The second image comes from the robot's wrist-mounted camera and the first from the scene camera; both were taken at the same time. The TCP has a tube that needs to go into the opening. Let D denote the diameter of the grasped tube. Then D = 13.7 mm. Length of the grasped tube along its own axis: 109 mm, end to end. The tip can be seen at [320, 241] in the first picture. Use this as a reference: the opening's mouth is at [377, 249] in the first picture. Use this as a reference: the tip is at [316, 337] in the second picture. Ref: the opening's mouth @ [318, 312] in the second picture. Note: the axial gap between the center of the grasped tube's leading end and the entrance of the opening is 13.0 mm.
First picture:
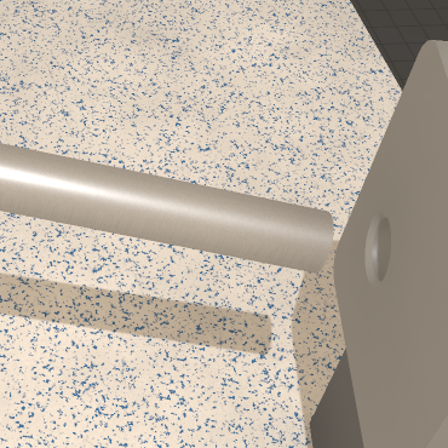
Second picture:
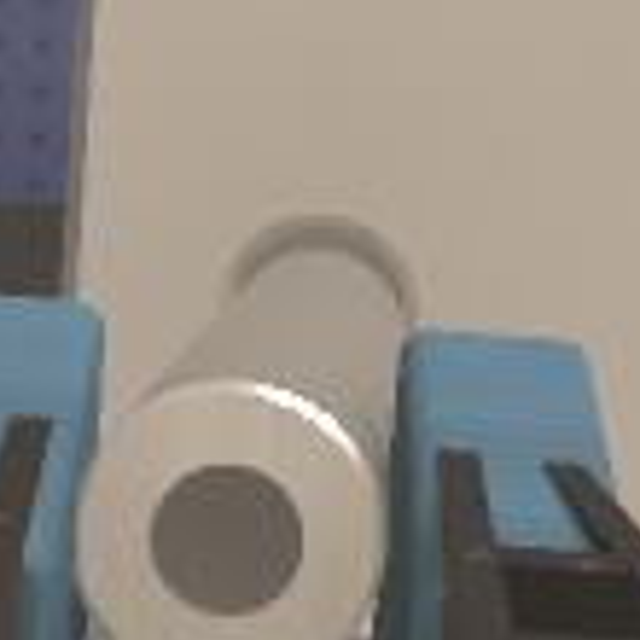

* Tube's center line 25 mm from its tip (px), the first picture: [210, 219]
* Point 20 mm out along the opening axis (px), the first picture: [287, 241]
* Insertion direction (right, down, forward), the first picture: [0.99, 0.08, 0.08]
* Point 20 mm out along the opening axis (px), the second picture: [312, 368]
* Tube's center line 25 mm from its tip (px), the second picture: [303, 365]
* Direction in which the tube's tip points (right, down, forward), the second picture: [0.05, -0.16, 0.99]
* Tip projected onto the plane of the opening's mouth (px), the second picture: [319, 302]
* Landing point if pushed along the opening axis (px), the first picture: [378, 246]
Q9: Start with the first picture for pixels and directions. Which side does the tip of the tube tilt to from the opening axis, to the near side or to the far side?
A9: Far side
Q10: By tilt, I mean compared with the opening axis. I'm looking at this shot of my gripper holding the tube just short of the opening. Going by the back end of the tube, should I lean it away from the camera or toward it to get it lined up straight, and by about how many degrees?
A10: Away from the camera, 5°
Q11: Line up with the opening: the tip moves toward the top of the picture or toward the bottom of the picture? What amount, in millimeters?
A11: 0.5 mm down
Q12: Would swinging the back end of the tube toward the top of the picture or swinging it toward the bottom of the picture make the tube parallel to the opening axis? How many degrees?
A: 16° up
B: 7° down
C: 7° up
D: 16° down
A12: B
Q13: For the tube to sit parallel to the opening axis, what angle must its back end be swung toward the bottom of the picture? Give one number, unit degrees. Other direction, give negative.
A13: +7
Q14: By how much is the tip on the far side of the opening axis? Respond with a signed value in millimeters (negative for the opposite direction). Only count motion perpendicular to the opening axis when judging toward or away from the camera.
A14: -0.6
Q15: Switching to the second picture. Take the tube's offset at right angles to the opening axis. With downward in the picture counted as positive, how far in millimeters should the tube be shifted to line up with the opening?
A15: +0.8 mm
